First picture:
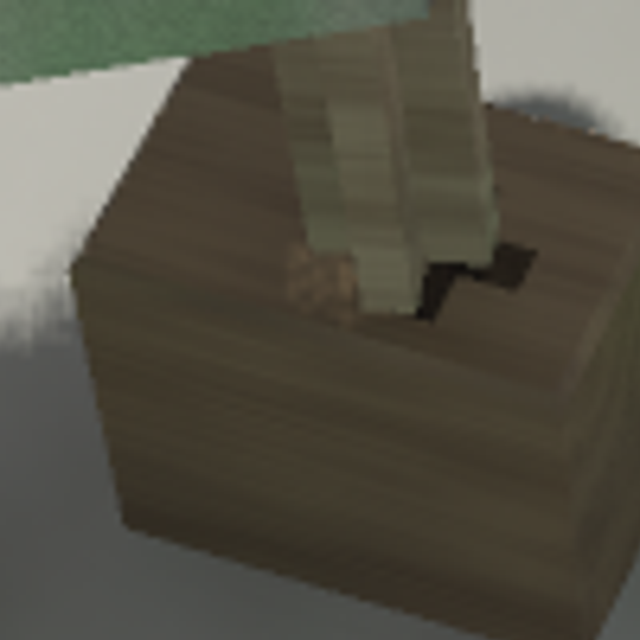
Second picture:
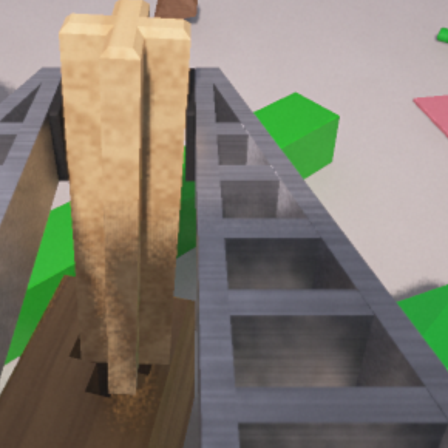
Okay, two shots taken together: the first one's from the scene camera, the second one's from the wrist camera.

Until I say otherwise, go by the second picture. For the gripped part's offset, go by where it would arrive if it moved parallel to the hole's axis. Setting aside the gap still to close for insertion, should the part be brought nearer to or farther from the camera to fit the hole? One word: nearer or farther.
farther
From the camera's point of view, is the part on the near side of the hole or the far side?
The near side.
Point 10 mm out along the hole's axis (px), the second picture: (109, 326)
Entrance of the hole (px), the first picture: (443, 248)
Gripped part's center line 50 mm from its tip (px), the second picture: (126, 183)
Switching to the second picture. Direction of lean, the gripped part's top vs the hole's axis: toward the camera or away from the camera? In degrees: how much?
Toward, 1 degree
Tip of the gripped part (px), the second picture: (126, 354)
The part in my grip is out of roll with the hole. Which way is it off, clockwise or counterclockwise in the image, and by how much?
Counterclockwise, by 13°.
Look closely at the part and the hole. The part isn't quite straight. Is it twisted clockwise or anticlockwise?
anticlockwise
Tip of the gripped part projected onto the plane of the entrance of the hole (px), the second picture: (127, 366)
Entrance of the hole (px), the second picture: (112, 354)
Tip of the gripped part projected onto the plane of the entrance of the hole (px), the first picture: (409, 273)
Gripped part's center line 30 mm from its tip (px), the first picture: (374, 49)
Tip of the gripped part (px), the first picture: (405, 243)
